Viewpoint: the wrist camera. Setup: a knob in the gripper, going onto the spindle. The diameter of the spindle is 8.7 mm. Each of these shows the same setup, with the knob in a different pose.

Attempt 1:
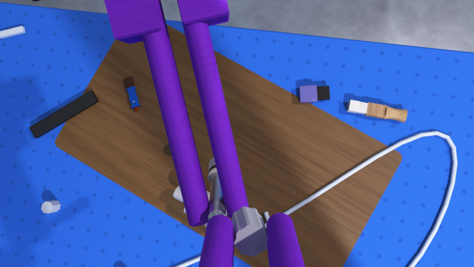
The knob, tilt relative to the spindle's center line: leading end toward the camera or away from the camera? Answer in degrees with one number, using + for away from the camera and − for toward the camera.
0
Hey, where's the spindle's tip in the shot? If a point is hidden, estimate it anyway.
(217, 220)
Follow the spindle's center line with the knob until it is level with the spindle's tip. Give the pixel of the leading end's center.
(245, 214)

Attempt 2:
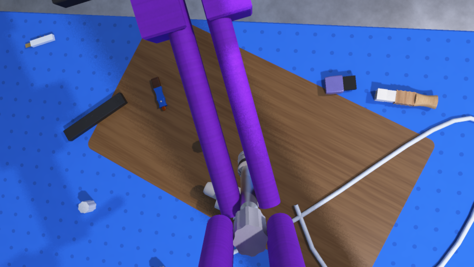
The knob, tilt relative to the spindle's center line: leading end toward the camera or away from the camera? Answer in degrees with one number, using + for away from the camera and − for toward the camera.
0
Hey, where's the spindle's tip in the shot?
(249, 211)
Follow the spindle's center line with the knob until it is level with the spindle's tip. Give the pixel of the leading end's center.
(249, 211)

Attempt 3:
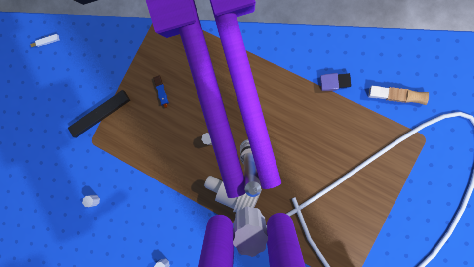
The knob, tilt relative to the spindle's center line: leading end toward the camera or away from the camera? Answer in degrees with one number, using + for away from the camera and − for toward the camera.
0
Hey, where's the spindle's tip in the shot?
(253, 190)
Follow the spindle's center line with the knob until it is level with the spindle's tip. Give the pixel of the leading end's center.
(247, 197)

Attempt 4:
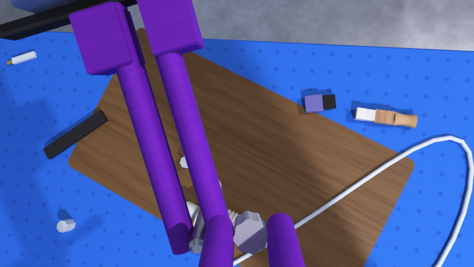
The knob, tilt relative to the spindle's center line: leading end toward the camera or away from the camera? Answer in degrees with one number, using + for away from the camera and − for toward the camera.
13
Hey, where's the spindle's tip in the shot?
(197, 249)
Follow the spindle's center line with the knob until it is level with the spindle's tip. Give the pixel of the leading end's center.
(248, 224)

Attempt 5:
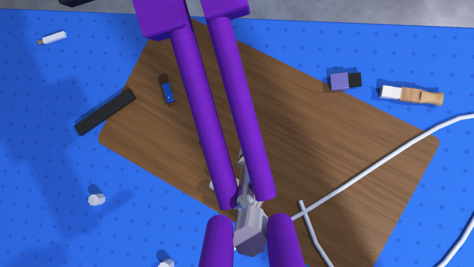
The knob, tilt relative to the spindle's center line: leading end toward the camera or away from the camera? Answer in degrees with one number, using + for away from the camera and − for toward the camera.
-2
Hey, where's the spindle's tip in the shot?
(245, 203)
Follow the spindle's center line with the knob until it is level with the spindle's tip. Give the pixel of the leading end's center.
(252, 203)

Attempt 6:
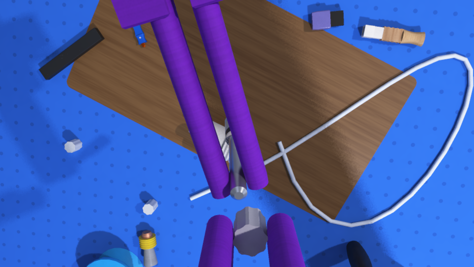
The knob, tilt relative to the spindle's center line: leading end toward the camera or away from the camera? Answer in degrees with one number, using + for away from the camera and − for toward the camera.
15
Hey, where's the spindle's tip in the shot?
(238, 195)
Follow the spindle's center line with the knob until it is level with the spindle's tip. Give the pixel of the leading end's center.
(247, 194)

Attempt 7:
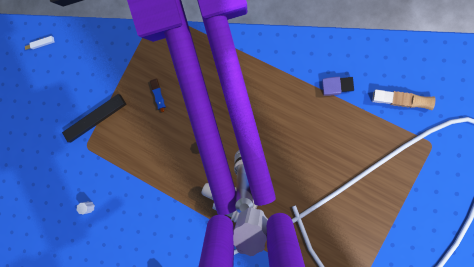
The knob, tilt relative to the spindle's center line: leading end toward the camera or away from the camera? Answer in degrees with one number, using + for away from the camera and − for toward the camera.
3
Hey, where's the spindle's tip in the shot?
(244, 207)
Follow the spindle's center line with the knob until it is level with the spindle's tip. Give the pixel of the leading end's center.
(252, 212)

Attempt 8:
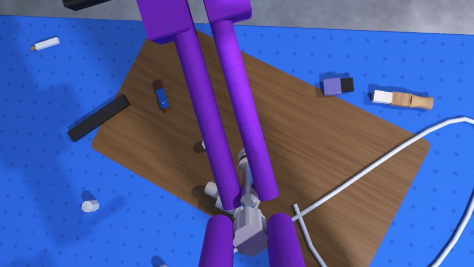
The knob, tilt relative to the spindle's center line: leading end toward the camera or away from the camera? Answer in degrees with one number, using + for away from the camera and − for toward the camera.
0
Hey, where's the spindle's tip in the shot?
(249, 203)
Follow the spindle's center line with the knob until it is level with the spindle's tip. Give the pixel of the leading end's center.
(249, 203)
